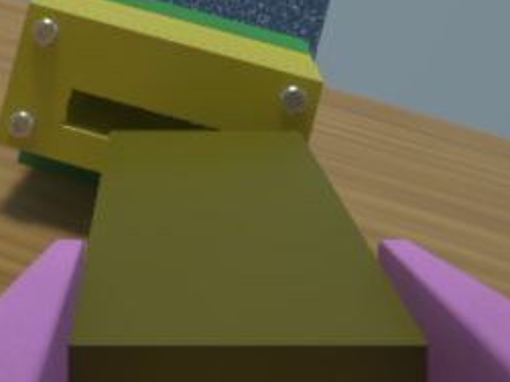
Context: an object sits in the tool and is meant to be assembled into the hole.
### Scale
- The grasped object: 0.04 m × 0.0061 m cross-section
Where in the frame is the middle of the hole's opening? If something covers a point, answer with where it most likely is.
(158, 132)
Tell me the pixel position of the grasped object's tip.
(204, 145)
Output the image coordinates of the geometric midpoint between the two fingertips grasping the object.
(231, 265)
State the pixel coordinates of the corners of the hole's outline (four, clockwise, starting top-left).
(71, 89), (256, 140), (247, 177), (62, 125)
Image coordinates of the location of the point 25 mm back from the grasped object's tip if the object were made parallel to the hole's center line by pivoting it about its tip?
(200, 178)
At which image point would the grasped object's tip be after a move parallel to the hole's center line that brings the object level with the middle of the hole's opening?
(206, 136)
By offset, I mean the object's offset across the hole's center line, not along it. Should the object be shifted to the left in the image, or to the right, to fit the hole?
It should be shifted to the left.
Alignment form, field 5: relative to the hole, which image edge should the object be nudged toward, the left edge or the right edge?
Left edge
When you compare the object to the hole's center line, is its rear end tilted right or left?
Right
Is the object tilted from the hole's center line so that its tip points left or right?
Left
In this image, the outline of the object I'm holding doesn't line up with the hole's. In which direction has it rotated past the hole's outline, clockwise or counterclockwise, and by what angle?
Counterclockwise, 14°.
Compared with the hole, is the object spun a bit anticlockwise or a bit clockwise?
anticlockwise
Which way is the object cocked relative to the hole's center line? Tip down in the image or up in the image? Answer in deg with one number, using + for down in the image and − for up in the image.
-1
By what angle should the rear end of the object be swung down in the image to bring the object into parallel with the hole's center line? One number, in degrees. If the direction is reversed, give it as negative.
-1
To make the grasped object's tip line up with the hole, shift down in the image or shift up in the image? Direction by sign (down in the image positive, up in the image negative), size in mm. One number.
-0.6
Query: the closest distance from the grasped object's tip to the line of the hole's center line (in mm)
10.4
